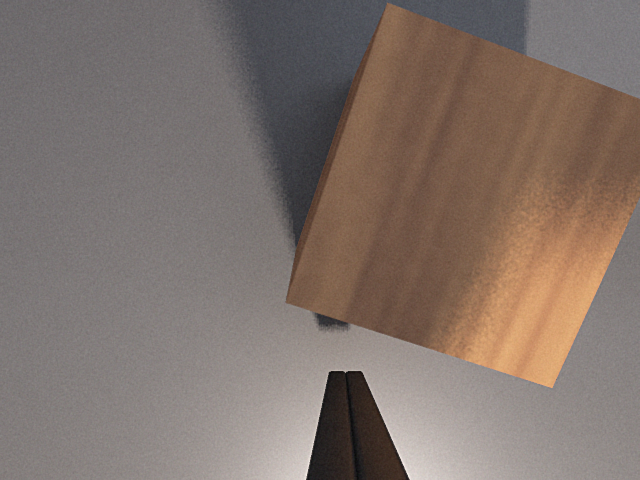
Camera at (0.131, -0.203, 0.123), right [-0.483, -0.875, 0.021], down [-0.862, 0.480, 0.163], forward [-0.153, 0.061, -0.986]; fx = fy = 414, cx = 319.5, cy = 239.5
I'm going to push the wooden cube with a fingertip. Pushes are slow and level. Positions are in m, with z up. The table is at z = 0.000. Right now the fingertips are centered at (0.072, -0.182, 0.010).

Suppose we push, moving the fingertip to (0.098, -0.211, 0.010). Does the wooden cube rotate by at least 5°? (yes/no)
no
